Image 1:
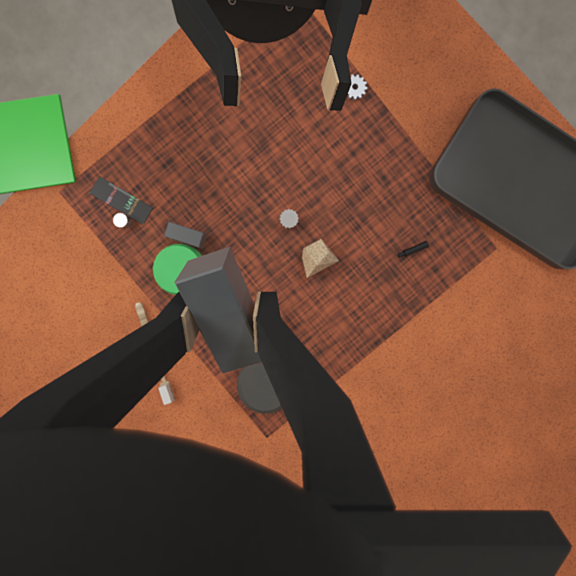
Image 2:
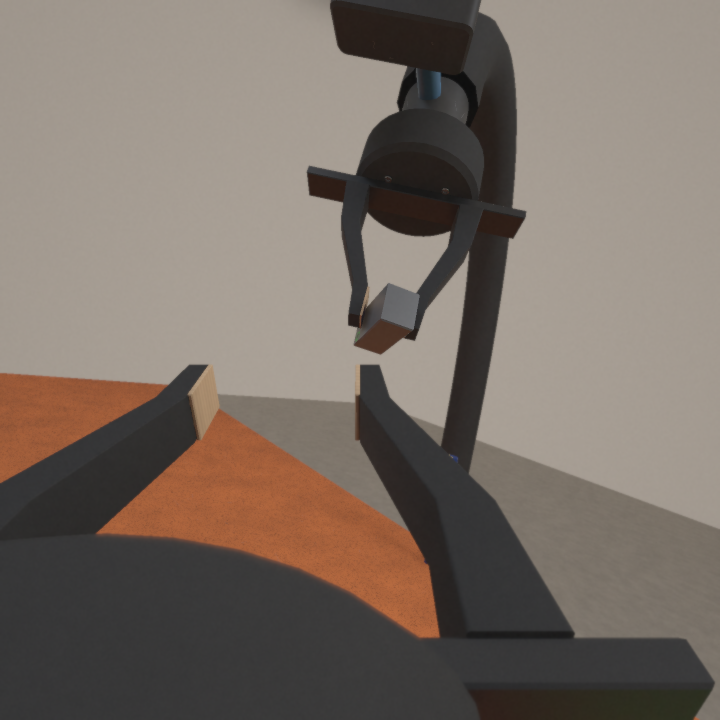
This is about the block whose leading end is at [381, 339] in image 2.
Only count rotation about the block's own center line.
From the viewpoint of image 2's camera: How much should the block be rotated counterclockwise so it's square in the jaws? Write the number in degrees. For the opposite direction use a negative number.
18.2

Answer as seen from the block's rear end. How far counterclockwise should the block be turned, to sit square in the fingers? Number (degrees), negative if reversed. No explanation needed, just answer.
-18.2

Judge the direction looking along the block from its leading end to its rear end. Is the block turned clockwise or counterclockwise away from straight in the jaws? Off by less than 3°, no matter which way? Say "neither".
Clockwise

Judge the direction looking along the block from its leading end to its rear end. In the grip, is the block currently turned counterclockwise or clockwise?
Clockwise
